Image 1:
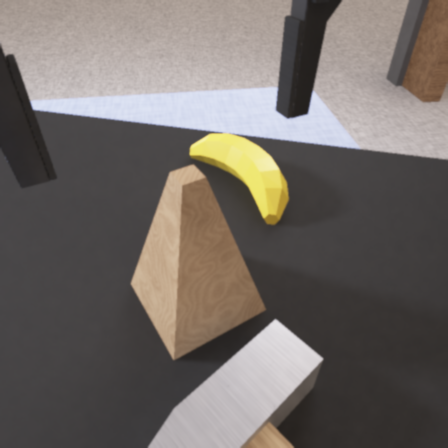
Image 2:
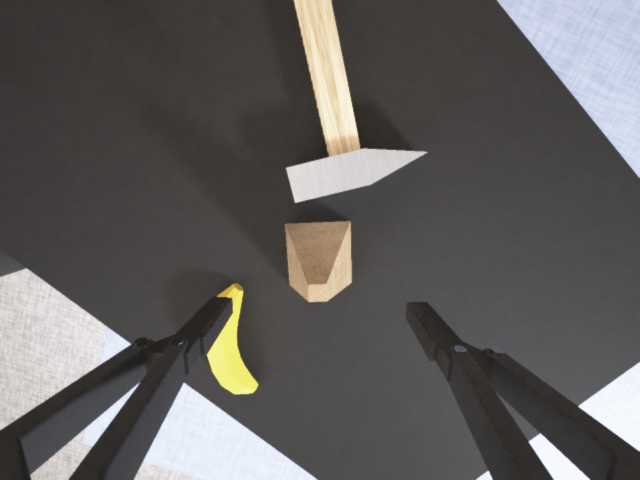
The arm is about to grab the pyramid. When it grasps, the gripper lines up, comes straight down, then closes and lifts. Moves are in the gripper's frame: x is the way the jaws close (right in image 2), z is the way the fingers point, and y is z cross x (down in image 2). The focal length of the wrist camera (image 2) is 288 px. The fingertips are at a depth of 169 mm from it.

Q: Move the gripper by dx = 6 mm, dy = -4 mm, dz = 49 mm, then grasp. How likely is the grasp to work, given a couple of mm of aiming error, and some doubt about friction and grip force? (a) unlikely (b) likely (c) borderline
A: b

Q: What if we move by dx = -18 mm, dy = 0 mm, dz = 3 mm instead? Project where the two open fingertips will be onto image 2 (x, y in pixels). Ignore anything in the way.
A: (203, 302) and (373, 306)

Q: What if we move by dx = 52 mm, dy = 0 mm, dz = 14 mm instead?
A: (322, 296) and (481, 300)

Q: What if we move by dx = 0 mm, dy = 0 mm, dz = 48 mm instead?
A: (252, 275) and (387, 279)
